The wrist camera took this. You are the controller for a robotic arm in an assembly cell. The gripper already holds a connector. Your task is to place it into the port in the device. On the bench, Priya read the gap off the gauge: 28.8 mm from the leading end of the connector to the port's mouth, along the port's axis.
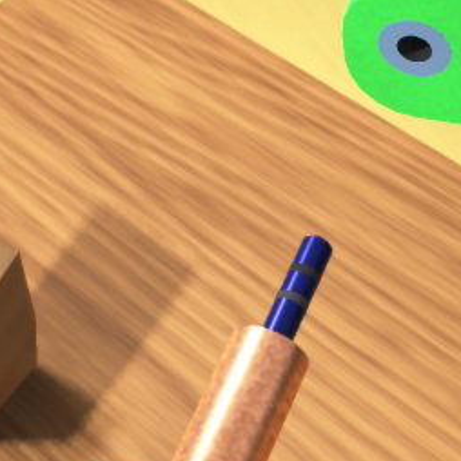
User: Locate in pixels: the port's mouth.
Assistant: [414, 48]

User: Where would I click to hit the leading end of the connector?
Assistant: [319, 242]

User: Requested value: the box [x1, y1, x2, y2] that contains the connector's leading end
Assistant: [308, 234, 330, 249]

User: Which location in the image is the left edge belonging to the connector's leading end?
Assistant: [308, 237]

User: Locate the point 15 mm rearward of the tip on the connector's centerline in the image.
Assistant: [266, 357]

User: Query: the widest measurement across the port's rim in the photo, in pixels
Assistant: 36

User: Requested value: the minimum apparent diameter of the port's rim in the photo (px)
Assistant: 25

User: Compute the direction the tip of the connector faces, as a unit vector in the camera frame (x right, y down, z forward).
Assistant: [0.33, -0.84, 0.43]

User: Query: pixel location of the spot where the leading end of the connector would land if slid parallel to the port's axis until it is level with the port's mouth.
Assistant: [382, 44]

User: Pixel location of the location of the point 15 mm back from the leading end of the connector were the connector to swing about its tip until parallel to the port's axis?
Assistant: [281, 361]

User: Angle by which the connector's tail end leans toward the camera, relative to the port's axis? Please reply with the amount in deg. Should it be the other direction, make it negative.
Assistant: -1

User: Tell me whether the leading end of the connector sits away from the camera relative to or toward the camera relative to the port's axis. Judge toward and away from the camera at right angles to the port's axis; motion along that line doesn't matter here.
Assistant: away

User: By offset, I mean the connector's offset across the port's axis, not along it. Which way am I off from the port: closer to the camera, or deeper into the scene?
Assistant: Deeper into the scene.
